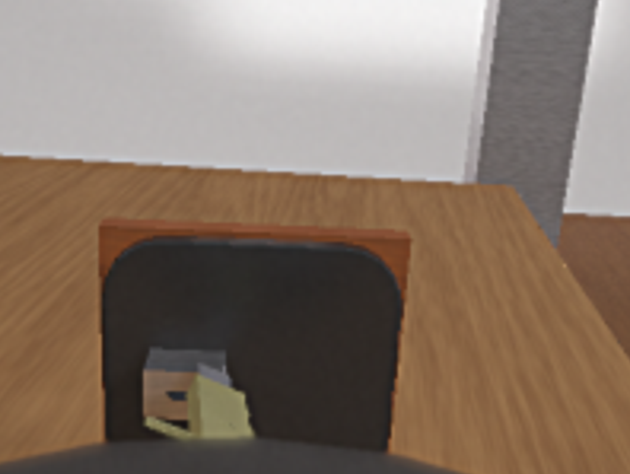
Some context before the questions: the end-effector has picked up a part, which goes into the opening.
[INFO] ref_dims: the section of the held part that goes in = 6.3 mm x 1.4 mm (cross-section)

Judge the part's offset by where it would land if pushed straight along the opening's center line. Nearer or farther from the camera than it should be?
nearer
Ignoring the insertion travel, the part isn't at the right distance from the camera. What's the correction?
Move it farther from the camera.
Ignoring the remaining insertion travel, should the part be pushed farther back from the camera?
Yes.
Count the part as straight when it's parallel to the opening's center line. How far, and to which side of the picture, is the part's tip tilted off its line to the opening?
5.5° to the left
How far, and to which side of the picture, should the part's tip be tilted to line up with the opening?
5.5° to the right
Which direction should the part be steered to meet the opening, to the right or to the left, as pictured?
It should be steered to the left.
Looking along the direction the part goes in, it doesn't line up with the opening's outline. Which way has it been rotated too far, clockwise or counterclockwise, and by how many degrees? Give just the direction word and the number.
clockwise 23.9
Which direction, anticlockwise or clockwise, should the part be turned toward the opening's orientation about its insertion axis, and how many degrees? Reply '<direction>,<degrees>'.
anticlockwise,23.9
